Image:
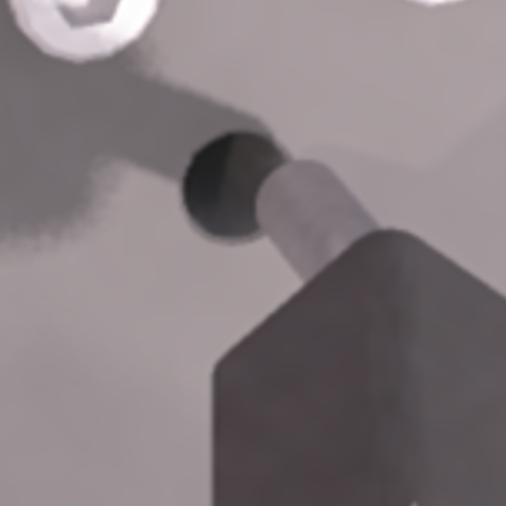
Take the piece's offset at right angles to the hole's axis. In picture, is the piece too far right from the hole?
Yes
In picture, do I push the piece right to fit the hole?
No
